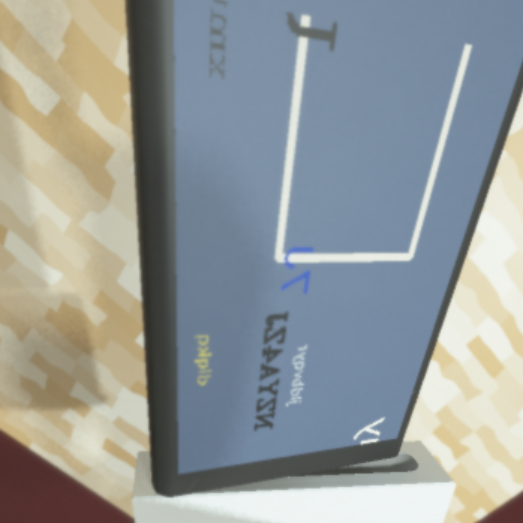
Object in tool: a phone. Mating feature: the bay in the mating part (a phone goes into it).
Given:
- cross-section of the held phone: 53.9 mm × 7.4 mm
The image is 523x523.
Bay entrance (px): [290, 466]
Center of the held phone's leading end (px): [284, 466]
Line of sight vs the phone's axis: 57°
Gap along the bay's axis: 1.9 mm
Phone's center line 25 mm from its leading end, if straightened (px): [295, 338]
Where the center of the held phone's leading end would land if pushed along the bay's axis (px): [284, 474]
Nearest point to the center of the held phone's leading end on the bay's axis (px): [291, 458]
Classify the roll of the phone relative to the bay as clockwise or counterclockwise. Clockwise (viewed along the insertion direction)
Counterclockwise
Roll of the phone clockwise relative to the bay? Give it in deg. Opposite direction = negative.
-16
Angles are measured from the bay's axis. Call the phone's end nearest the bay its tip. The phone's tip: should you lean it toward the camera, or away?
toward
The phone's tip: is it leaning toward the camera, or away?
away
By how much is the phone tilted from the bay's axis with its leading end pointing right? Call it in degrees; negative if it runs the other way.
-4
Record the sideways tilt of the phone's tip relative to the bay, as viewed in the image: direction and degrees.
Left, 4°
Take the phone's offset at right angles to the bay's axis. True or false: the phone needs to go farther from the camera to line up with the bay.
True
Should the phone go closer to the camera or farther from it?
Farther
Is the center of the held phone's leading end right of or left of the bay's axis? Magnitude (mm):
1.3 mm left
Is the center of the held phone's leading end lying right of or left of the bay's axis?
Left
